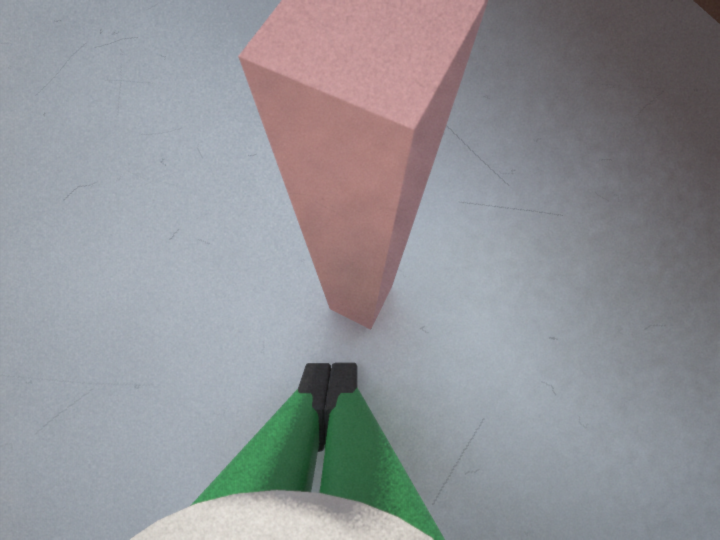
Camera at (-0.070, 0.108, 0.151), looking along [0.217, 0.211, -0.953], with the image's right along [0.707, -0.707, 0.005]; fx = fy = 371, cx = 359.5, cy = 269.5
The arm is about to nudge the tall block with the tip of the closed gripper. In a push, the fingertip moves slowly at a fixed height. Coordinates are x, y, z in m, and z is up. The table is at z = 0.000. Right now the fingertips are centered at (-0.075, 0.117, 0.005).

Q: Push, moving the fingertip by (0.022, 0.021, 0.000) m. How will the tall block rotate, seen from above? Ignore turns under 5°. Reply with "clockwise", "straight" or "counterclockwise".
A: clockwise

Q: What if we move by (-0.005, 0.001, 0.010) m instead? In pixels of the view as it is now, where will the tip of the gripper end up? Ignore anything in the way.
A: (317, 388)
